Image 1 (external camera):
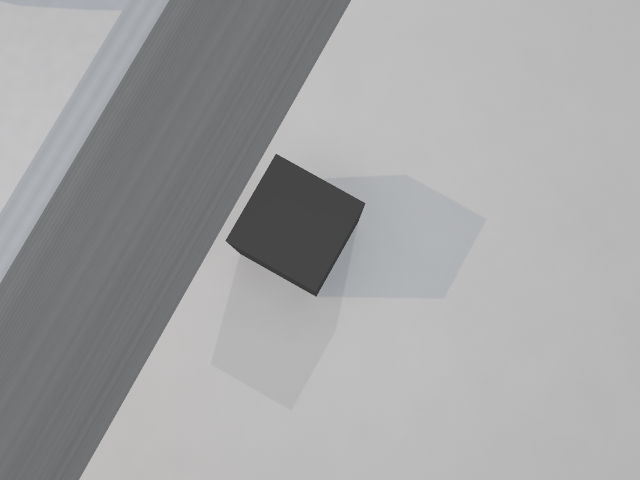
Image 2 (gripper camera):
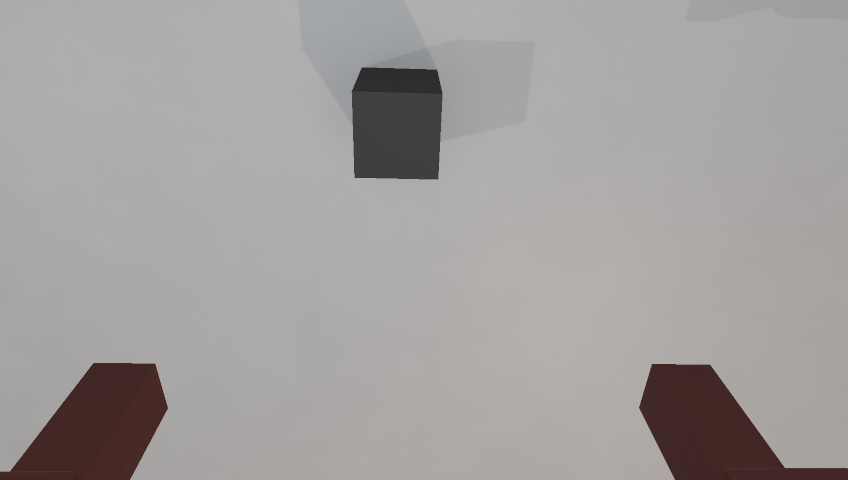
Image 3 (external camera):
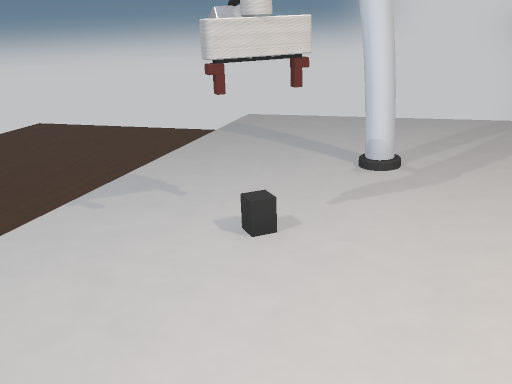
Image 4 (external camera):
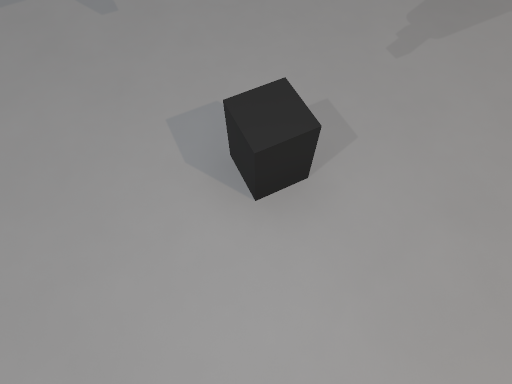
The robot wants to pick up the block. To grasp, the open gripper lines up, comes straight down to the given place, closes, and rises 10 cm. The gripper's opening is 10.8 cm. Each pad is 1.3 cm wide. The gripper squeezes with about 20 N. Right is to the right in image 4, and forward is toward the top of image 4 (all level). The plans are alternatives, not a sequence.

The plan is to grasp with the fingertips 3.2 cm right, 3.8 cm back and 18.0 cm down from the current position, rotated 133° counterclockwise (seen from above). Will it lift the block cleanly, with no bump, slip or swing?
No

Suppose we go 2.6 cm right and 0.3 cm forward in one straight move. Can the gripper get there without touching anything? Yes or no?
Yes

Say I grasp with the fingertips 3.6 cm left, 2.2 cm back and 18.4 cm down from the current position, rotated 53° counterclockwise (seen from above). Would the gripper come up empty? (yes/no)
yes

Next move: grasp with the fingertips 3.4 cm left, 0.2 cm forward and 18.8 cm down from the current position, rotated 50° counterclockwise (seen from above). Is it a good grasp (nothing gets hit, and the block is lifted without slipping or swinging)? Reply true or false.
false

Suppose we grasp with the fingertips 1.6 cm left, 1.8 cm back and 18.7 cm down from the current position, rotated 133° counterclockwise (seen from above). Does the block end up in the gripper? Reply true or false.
false

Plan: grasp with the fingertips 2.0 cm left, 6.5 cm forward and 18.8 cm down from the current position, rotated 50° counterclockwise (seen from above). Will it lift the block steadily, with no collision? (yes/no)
no

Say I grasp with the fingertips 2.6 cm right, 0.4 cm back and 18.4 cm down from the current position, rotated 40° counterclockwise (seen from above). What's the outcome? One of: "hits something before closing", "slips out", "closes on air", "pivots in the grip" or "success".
slips out
